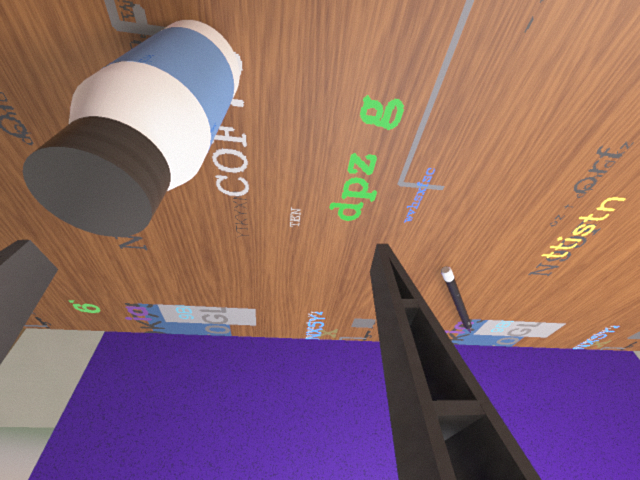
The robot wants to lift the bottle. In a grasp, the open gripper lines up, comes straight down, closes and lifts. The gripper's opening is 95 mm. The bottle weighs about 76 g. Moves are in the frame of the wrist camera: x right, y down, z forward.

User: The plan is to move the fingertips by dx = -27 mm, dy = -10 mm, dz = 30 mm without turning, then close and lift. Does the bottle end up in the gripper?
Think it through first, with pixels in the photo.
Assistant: Open fingertips: (46, 225) and (292, 228)
Their height above the table: 79 mm
Way in: clear.
Between the pads: nothing. They close 11 mm to the side of it.
Answer: No

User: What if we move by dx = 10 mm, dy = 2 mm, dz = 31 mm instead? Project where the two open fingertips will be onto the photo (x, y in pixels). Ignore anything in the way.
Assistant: (144, 256) and (384, 258)

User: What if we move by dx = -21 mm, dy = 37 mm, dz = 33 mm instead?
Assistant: (67, 344) and (306, 343)

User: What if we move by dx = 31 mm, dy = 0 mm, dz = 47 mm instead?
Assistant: (212, 249) and (421, 251)
